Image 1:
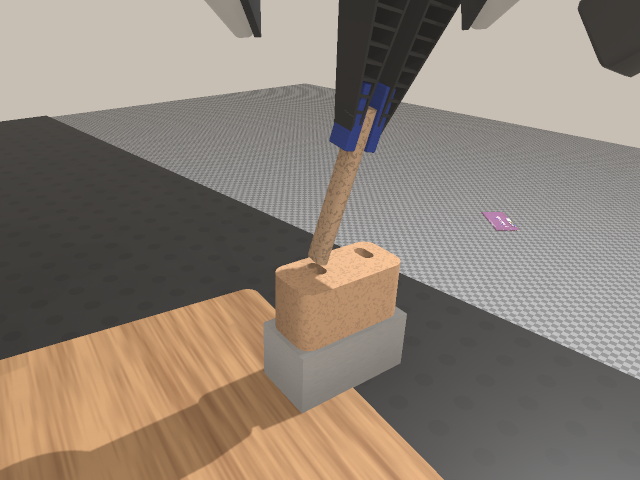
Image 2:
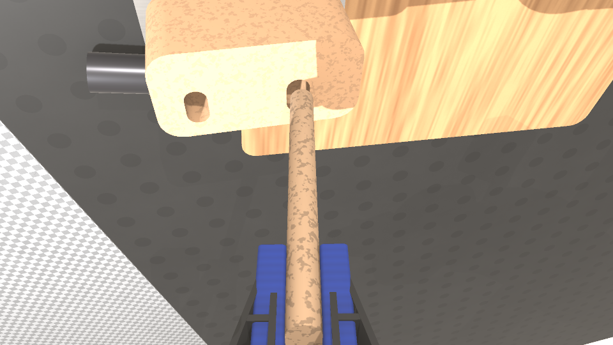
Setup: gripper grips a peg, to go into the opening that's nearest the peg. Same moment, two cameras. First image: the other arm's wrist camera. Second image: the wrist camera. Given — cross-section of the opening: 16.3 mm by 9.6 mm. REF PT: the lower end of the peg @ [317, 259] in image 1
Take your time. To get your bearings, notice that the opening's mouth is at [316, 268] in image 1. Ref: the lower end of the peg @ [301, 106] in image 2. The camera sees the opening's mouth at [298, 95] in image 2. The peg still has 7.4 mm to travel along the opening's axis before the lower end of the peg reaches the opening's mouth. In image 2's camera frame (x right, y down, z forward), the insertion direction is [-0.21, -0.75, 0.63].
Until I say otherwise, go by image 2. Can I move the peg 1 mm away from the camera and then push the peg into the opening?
Not yet. Tilt the peg's rear end 9° right and 10° away from the camera, pivoting on its tip. Then make that move, and push it straight in.
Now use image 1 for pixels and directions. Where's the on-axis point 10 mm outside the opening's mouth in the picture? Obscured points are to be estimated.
[316, 255]
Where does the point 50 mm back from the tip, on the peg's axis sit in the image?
[339, 187]
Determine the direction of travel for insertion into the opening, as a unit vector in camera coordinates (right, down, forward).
[-0.03, 0.90, 0.44]
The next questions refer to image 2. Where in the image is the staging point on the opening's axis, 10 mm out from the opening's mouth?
[303, 112]
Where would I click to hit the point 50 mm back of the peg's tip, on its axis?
[302, 195]
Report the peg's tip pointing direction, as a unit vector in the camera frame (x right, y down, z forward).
[-0.01, -0.67, 0.74]
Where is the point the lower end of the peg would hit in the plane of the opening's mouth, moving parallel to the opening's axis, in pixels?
[298, 94]
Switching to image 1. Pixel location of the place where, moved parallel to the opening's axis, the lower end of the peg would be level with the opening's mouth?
[317, 269]
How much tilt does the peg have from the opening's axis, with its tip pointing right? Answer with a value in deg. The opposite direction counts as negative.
-14
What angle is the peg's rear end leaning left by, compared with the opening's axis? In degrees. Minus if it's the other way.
-14
